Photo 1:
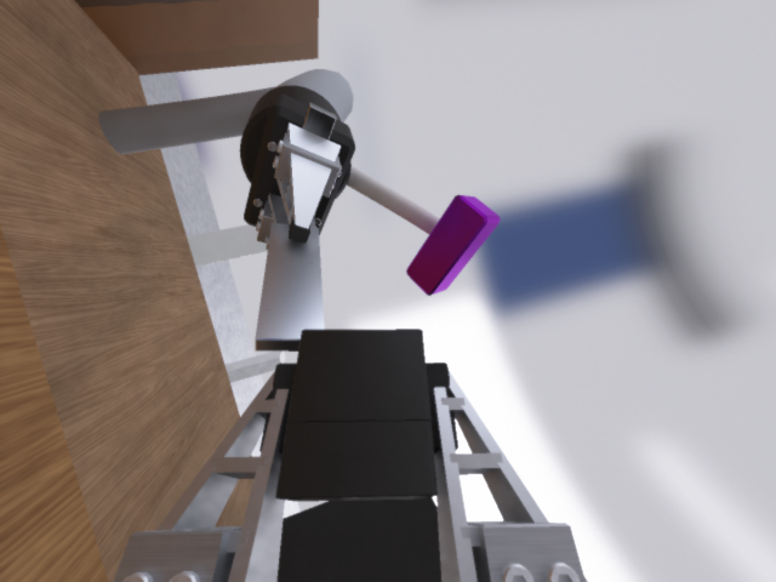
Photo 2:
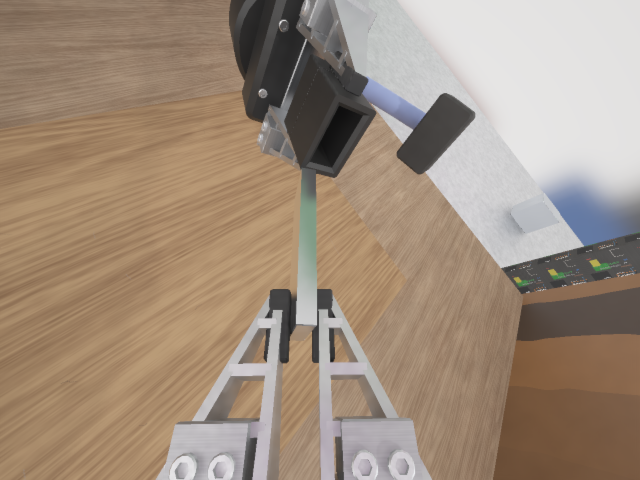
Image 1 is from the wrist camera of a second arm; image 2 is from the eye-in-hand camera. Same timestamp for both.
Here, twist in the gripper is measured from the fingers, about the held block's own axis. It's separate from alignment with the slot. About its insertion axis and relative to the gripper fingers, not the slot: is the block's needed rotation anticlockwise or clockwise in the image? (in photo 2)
anticlockwise
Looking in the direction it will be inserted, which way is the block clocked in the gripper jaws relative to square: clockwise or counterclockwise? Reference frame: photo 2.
Clockwise
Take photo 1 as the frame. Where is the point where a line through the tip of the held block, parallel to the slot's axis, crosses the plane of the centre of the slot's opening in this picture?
x=289, y=351
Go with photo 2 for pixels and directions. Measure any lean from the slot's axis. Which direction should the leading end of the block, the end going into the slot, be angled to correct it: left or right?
left
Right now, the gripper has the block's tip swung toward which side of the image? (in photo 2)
Right
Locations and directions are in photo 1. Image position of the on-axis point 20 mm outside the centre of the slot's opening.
x=365, y=291
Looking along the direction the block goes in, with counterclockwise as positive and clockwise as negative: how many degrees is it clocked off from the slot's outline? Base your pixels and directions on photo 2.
15°
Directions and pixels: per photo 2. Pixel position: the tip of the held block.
x=304, y=185
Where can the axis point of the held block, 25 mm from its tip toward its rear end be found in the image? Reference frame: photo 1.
x=292, y=292
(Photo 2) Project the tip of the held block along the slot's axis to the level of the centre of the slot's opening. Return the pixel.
x=303, y=182
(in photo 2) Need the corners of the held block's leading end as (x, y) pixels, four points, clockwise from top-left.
x=301, y=167, x=316, y=169, x=307, y=200, x=294, y=199
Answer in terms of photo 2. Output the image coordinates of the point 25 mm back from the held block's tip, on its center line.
x=303, y=228
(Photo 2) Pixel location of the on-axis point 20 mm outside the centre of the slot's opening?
x=351, y=172
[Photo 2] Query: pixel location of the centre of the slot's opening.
x=336, y=142
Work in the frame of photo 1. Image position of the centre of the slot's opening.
x=363, y=344
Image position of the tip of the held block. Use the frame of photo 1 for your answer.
x=290, y=345
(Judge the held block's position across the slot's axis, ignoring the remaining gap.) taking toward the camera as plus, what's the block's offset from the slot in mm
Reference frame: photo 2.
-13.1 mm
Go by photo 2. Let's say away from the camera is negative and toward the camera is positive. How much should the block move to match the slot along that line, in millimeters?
+13.1 mm
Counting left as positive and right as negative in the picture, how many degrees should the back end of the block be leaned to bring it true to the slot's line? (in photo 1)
-7°
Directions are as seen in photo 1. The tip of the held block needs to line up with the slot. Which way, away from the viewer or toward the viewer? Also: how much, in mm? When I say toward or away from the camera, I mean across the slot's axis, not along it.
8.8 mm toward
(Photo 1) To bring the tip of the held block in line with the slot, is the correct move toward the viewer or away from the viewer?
toward
